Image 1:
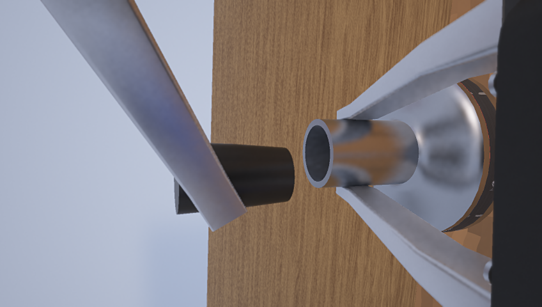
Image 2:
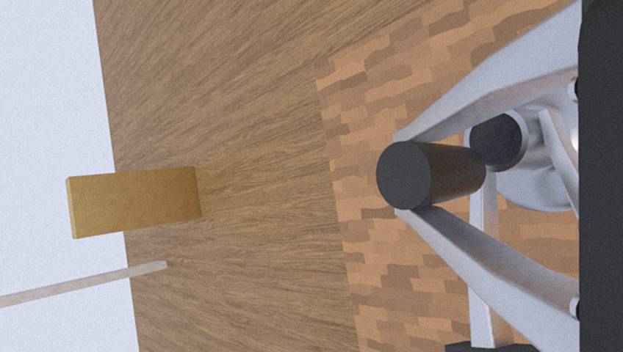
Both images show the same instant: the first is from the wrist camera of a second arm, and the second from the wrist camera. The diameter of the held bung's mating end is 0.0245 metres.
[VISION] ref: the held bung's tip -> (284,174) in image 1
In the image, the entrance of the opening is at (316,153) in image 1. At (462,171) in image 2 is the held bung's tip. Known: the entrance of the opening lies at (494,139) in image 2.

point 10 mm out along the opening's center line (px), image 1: (295,153)
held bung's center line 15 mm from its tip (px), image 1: (247,175)
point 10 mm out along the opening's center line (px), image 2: (482,139)
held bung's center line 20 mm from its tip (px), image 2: (435,173)
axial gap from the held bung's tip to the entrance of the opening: 20.0 mm
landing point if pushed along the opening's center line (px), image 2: (486,169)
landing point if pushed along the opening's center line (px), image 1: (329,173)
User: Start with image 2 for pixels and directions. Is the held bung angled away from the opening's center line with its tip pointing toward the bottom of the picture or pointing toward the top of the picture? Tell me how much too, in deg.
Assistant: 0 degrees
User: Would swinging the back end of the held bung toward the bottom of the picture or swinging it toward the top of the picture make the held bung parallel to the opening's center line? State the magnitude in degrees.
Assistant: 0 degrees
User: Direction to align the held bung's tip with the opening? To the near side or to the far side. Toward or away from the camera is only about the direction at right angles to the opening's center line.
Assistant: near side
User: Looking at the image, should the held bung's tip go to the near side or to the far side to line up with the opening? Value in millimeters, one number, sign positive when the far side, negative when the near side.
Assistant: -4.0
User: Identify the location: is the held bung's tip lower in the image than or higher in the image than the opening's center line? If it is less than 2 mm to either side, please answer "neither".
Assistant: lower
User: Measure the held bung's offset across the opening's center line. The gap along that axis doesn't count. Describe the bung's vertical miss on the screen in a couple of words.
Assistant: Too far down
